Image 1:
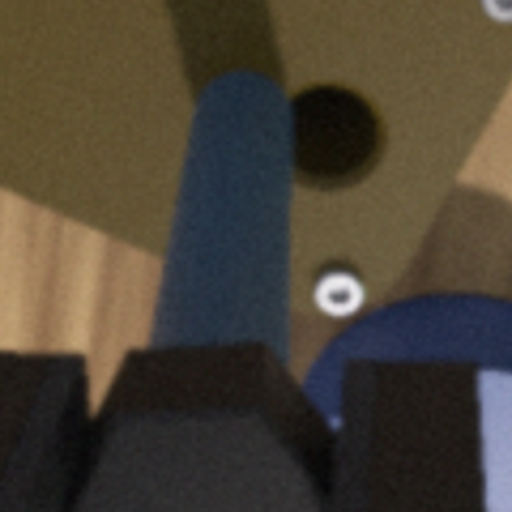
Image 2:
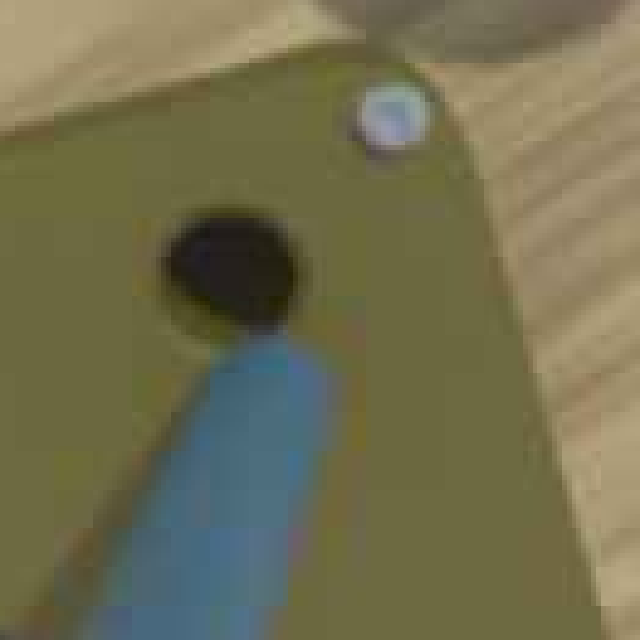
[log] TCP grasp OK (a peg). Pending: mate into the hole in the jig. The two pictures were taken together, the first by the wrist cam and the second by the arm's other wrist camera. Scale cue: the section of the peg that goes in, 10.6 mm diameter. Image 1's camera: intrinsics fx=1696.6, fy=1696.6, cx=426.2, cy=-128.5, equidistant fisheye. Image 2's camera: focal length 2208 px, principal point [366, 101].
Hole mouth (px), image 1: [326, 136]
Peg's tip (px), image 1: [243, 118]
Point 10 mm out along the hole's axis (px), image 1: [326, 178]
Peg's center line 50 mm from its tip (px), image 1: [222, 311]
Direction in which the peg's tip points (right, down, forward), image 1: [-0.07, -0.17, 0.98]
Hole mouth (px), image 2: [227, 284]
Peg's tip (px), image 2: [269, 398]
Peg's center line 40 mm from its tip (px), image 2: [194, 593]
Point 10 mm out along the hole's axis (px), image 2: [223, 308]
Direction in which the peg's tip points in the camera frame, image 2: [0.08, -0.18, 0.98]
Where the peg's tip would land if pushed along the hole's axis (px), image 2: [270, 390]
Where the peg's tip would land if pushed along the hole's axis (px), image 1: [244, 107]

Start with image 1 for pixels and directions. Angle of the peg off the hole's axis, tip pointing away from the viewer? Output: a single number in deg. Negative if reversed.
7

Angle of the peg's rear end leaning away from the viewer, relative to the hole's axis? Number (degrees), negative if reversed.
-7

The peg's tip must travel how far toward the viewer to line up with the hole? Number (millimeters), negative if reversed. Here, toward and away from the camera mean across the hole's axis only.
-3.0

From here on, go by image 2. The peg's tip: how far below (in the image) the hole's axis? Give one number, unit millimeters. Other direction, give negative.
8.9

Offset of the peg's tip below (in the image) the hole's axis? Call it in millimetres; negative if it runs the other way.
8.9
